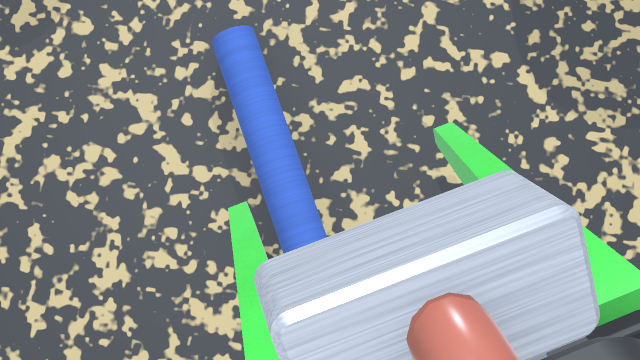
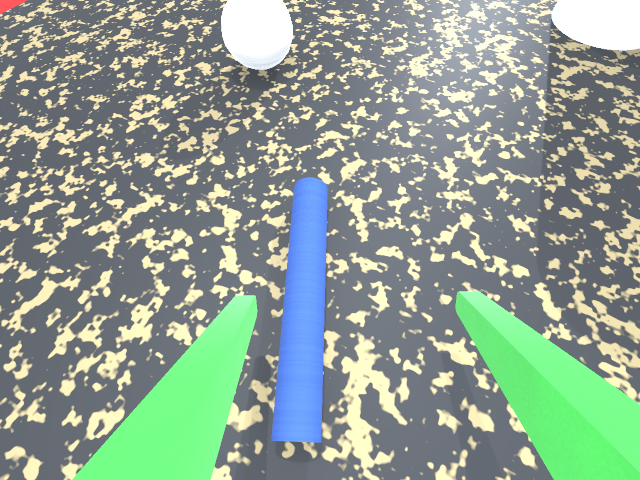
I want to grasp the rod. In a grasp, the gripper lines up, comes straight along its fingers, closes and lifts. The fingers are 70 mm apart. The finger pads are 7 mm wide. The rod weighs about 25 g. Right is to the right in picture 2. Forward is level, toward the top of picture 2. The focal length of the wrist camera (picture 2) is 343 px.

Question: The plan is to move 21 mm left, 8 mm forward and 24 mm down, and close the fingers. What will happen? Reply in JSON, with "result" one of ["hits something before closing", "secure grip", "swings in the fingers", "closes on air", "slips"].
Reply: {"result": "secure grip"}
